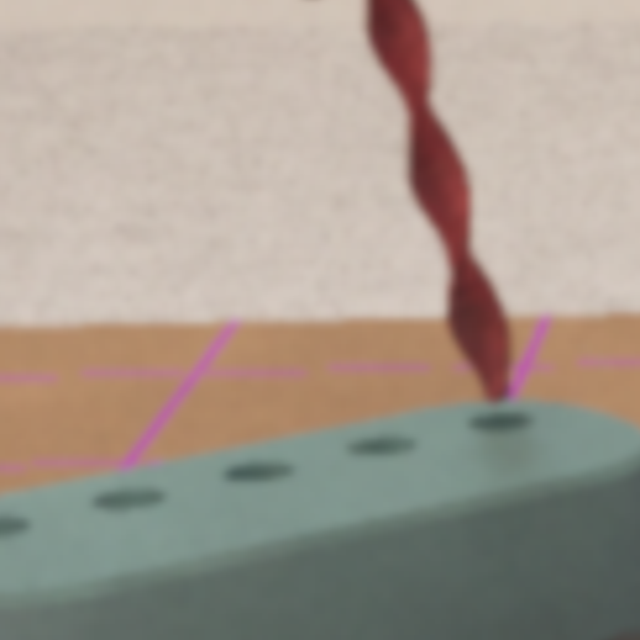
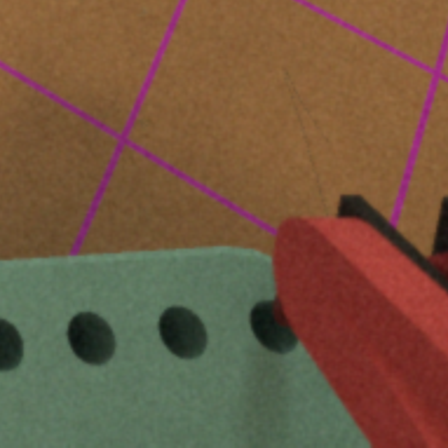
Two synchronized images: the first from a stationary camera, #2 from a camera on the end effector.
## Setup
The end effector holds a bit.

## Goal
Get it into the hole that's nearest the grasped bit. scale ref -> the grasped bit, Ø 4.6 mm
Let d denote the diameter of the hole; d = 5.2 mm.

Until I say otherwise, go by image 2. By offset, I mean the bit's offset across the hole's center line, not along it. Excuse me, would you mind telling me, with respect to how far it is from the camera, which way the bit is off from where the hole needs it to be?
Too far from the camera
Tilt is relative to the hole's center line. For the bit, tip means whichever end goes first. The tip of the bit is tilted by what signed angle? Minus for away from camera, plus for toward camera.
-12°
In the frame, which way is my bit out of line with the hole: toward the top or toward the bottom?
top
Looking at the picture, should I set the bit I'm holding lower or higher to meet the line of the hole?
lower
